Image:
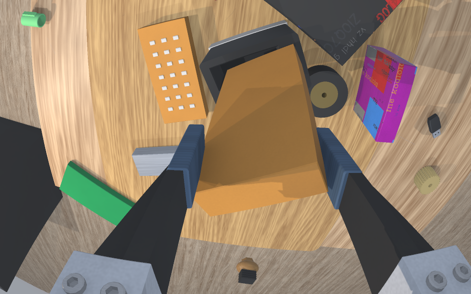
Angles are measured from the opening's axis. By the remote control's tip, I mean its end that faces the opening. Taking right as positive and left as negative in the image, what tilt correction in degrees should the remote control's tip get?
-4°
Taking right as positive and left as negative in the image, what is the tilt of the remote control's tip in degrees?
4°
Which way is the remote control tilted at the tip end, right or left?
Right
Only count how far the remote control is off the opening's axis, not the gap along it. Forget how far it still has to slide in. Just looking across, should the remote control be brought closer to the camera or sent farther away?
farther away
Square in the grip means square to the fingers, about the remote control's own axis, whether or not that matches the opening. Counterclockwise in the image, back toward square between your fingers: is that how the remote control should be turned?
No
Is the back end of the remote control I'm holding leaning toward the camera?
No.
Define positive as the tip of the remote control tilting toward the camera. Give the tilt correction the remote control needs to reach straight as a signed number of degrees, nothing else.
-8
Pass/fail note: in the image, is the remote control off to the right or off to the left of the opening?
Off to the right
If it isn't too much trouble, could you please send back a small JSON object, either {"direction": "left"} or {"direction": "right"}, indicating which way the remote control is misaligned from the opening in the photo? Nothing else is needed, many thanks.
{"direction": "right"}
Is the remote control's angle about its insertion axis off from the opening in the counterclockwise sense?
Yes.
